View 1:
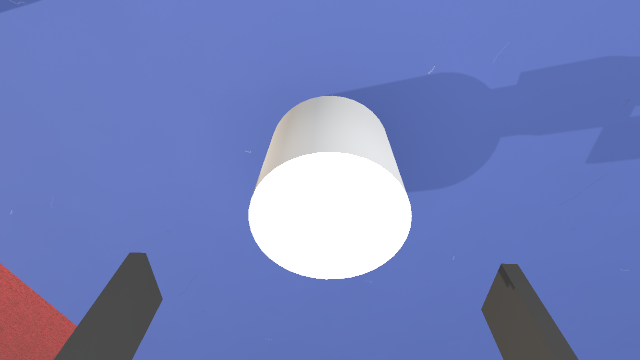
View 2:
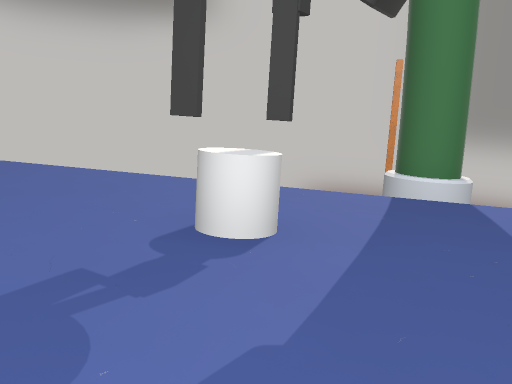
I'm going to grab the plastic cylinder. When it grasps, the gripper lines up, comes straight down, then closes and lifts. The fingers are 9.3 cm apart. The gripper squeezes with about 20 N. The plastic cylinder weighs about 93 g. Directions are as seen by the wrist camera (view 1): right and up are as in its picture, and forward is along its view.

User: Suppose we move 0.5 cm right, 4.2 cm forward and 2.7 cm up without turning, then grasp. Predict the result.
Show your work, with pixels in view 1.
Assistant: Open fingertips: (218, 179) and (449, 186)
Their height above the table: 1.9 cm
Way in: clear.
The fingers overlap it by 3.0 cm from their tips.
Width at the pads: 5.1 cm
Once gripped, the pads press on it head-on.
Weight: about 93 g
Center of mass: (329, 182), 0.3 cm horizontally from the middle of where it's gripped
The pads can hold that.
Answer: It's held firmly, and lifts cleanly.
